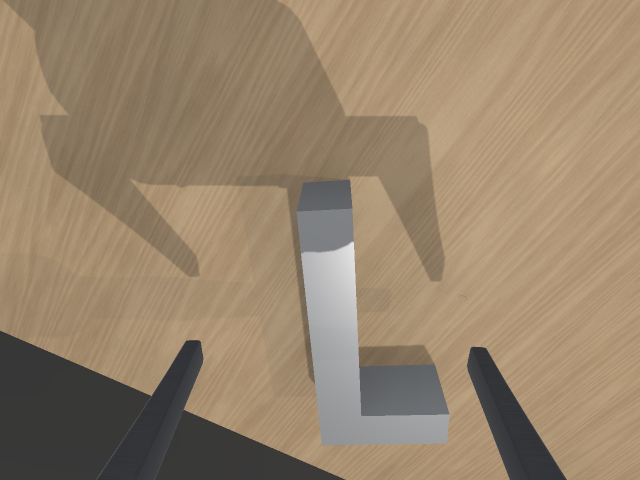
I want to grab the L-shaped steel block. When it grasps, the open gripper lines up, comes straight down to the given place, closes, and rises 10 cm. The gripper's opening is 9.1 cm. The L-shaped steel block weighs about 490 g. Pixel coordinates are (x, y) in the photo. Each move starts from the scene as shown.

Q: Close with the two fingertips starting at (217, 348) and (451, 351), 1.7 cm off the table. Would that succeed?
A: Yes.

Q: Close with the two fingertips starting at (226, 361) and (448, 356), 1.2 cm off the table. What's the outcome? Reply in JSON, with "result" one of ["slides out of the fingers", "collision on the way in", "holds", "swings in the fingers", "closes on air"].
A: {"result": "holds"}

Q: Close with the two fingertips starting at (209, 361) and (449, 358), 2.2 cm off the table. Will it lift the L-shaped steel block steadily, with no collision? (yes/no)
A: yes

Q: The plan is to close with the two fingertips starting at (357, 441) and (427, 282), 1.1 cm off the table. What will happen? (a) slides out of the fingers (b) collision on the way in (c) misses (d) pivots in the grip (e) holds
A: d

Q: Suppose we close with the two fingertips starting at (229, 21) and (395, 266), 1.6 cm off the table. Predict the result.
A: A finger catches its edge, and pushes it aside.

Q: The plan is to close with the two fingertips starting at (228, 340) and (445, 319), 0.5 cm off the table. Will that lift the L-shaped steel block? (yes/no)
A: yes

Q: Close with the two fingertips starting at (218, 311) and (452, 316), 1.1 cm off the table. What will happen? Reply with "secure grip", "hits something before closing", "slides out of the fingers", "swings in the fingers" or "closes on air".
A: secure grip

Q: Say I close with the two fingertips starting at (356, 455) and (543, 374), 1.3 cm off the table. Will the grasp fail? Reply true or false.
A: true

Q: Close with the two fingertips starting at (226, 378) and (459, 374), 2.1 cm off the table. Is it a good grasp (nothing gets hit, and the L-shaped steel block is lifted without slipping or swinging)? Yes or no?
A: Yes
